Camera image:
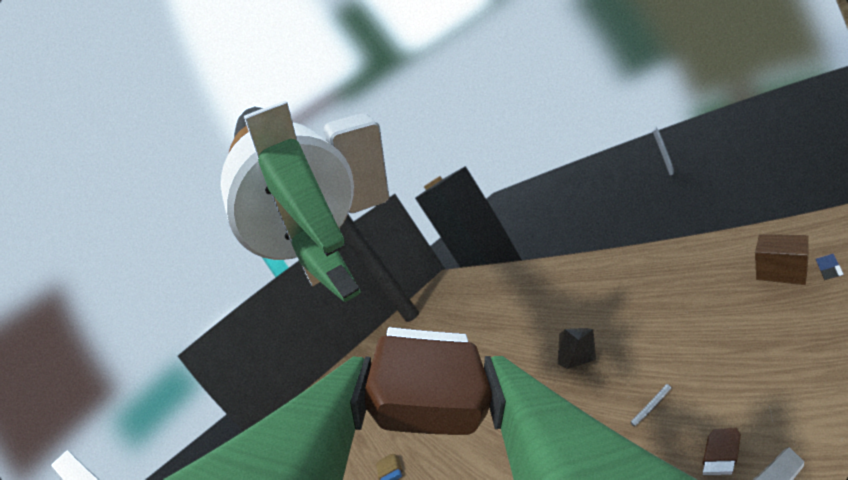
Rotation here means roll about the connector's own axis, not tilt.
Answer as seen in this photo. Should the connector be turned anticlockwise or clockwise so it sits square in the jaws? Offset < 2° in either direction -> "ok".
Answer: anticlockwise

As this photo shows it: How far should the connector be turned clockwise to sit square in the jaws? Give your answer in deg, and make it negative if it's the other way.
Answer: -7

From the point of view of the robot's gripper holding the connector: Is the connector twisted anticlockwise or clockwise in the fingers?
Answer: clockwise
